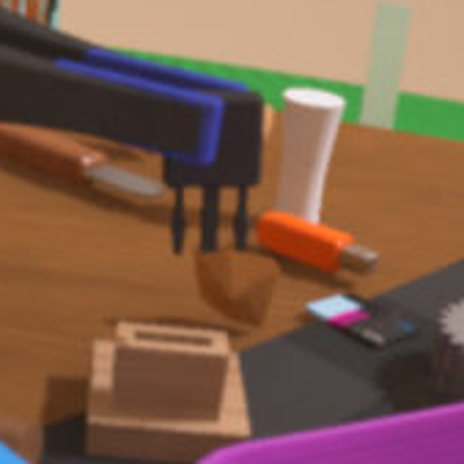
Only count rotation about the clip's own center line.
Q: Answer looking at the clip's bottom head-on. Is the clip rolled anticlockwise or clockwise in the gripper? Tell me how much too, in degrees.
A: 26.9° clockwise
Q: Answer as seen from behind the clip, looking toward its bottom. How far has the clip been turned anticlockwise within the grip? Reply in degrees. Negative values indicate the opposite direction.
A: 26.9
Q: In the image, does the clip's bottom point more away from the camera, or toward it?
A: Away
